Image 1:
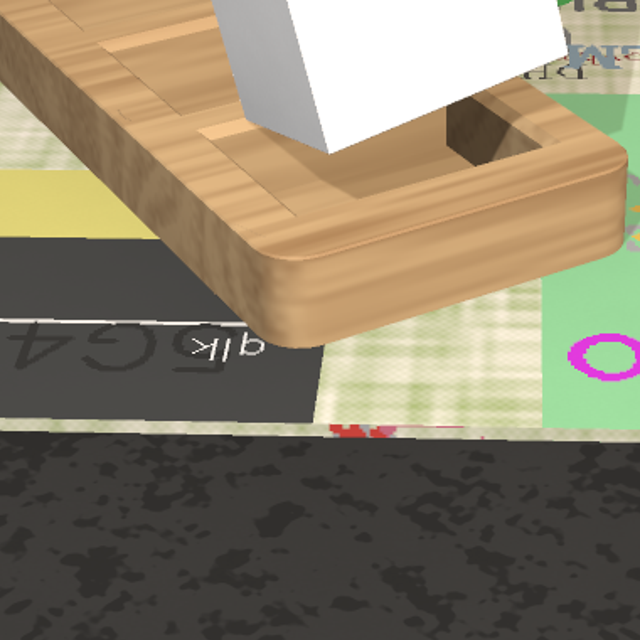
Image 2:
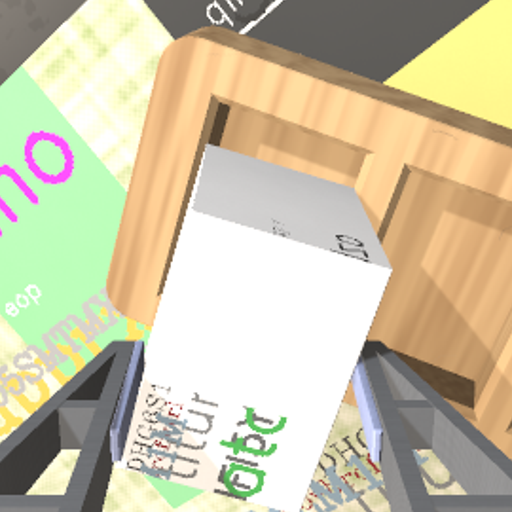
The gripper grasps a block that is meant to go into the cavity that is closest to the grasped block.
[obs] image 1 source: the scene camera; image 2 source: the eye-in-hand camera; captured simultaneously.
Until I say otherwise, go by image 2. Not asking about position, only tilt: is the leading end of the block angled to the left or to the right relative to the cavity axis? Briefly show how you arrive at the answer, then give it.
Leading end at (248, 266)
50 mm back along its center line: (248, 346)
If it were straight, that would be at (187, 357)
The difference has a component of 59.2 px to the right
At about 4.77 px/mm, that's 59.2 / 4.77 = 12.4 mm
Its rear end leans asin(12.4 / 50) = 14° that way, so its leading end points to the left
So: left
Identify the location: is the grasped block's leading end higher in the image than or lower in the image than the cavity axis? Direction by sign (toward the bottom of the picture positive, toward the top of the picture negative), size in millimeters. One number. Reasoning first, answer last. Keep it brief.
Leading end at (248, 266), cavity at (258, 229)
Gap along the axis ≈ 8.1 mm
Pushed straight in, it lands at (255, 255)
Its miss has a component of 26.0 px toward the bottom of the picture
Scale that way ≈ 3.59 px/mm
Offset = 26.0 / 3.59 = 7.2 mm
So: 7.2
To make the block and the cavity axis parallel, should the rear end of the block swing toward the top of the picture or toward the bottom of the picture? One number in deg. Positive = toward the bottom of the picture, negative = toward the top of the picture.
4
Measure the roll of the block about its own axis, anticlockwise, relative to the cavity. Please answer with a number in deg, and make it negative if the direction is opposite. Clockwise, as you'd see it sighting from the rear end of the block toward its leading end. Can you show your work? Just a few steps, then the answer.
Across its leading end, its midline runs from (176, 245) to (318, 287)
Matched to the cavity, that would run from (176, 246) to (318, 287)
So it's rolled about 0°
So: 0
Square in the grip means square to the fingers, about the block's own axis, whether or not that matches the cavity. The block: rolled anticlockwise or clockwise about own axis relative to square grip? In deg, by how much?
17 deg clockwise
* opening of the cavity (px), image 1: (377, 136)
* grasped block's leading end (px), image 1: (405, 88)
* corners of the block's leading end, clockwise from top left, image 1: (246, 120), (472, 29), (568, 55), (329, 155)
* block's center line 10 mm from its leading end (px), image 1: (393, 41)
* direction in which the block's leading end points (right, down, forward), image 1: [0.23, 0.87, 0.43]
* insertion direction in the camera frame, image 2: [0.25, -0.39, 0.89]
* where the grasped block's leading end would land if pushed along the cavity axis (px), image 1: (405, 125)
